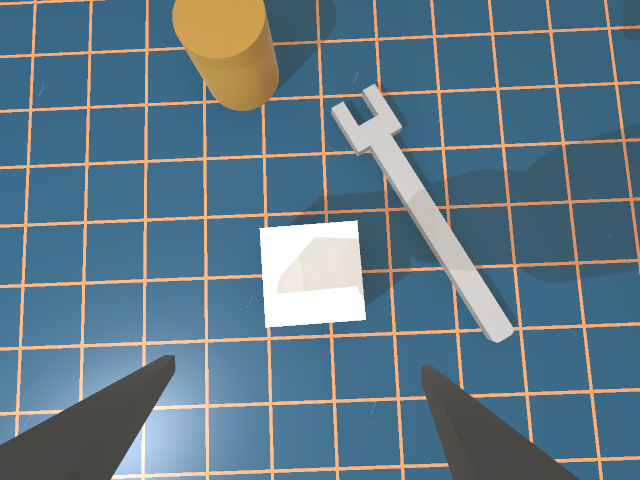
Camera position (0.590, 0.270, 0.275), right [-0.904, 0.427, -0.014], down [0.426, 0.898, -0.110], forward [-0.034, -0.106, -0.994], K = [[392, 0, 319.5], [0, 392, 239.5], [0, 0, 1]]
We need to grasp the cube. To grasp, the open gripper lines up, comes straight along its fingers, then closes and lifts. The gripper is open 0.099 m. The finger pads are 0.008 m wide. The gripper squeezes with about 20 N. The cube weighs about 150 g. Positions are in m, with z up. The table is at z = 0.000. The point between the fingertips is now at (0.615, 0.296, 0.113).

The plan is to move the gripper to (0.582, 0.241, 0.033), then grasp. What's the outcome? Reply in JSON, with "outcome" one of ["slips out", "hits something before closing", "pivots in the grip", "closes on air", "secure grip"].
{"outcome": "secure grip"}
